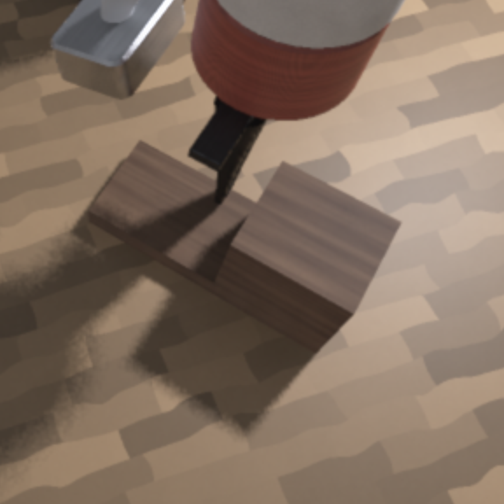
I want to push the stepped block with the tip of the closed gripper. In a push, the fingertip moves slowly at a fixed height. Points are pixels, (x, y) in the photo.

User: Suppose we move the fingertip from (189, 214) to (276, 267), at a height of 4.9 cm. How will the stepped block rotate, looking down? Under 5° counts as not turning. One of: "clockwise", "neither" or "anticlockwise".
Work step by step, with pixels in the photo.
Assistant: In the photo, it goes mostly right.
The center of mass is at (270, 248). Projected to the push's height, it's at (281, 228).
The push's line passes below the center of mass.
Pushing right, below the center of mass, turns it counterclockwise.
Answer: anticlockwise
